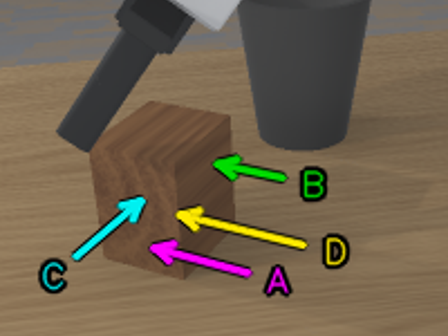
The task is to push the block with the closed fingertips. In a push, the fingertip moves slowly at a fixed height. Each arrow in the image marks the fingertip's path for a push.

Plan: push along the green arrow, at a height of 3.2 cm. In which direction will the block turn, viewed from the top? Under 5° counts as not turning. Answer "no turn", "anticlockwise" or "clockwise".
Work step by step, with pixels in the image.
The push goes from (282, 177) to (218, 164).
In the image, it goes mostly left.
The center of mass is at (166, 187). Projected to the push's height, it's at (165, 180).
The push's line passes above the center of mass.
Pushing left, above the center of mass, turns it counterclockwise.
Answer: anticlockwise
